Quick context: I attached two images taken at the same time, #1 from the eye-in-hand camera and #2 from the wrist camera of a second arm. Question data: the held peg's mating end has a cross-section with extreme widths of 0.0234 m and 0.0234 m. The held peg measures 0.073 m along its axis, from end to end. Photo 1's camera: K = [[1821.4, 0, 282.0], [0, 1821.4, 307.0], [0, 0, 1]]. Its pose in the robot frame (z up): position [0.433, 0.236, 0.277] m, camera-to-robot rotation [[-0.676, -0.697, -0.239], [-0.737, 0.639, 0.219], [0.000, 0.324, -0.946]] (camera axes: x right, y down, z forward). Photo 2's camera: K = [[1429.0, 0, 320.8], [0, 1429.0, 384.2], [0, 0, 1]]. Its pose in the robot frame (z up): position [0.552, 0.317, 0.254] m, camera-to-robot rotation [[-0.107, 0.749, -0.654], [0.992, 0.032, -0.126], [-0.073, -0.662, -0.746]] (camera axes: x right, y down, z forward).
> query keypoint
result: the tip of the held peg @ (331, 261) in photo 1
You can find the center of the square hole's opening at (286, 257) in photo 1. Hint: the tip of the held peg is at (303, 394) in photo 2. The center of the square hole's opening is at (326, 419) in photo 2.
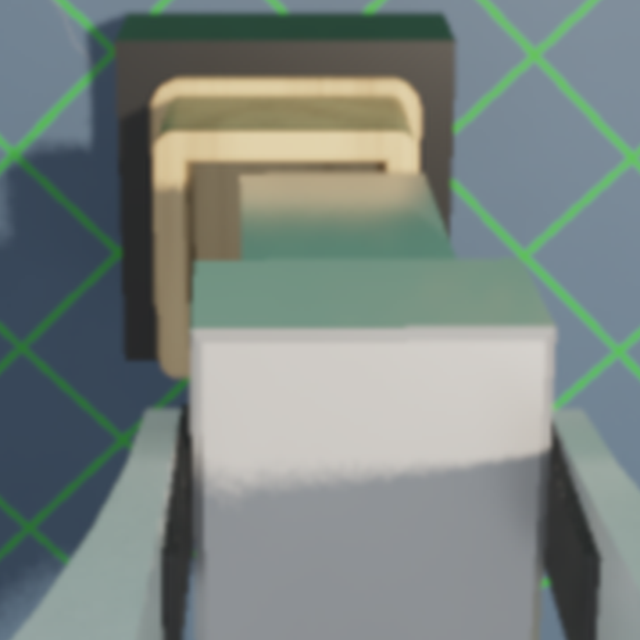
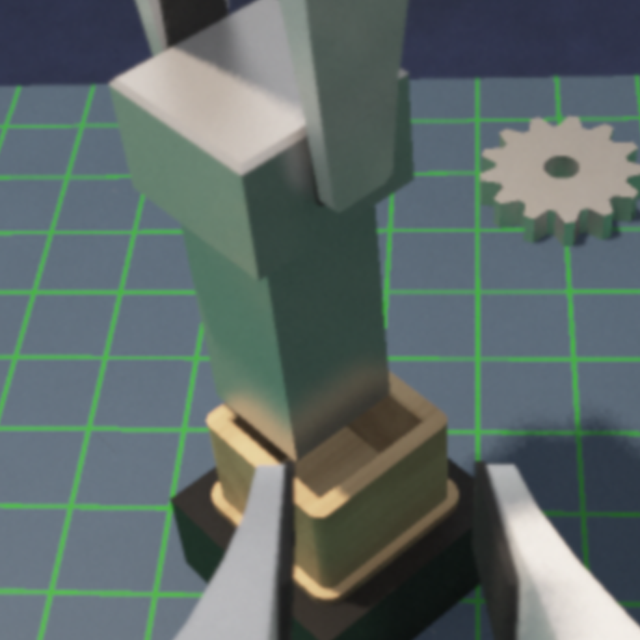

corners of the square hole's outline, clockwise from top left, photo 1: (185, 162), (386, 162), (382, 350), (189, 350)
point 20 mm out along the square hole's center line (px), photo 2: (318, 347)
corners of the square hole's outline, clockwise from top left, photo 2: (230, 419), (331, 348), (423, 419), (319, 496)
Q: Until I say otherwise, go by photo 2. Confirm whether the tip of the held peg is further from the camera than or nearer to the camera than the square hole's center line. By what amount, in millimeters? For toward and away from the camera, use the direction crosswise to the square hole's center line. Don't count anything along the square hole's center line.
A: further, 5 mm
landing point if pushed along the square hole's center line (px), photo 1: (330, 255)
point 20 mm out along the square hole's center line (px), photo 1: (286, 307)
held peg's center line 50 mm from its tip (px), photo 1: (355, 406)
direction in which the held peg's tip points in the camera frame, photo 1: [-0.03, -0.32, 0.95]
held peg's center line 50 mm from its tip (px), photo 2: (273, 190)
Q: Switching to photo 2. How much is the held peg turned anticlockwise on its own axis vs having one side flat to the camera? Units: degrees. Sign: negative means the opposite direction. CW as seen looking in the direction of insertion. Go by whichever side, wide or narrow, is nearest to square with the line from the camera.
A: 35
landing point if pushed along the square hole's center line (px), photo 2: (304, 403)
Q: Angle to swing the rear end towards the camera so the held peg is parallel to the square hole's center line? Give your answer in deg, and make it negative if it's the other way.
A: 1
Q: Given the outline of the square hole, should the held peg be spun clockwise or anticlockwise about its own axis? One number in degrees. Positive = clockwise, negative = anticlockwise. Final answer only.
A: 0
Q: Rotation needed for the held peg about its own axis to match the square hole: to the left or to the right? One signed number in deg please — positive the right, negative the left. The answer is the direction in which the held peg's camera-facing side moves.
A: 0
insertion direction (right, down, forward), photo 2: [0.07, 0.66, 0.75]
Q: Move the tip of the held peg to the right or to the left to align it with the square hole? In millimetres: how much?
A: right, 4 mm
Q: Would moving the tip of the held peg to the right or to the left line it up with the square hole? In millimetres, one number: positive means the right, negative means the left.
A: 4
